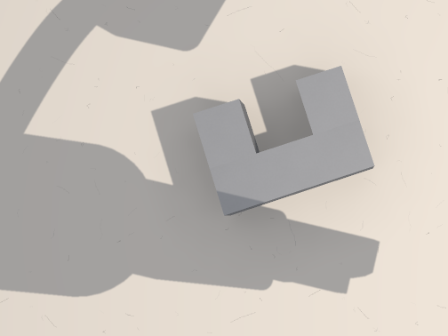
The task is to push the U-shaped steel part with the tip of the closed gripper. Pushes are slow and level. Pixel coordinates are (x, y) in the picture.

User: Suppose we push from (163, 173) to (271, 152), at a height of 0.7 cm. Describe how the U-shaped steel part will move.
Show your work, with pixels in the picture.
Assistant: In the picture, it goes mostly right.
The center of mass is at (286, 147).
The push's line passes through the center of mass.
Pushing right, through the center of mass, slides it with almost no turn.
Answer: It slides along with almost no turn.
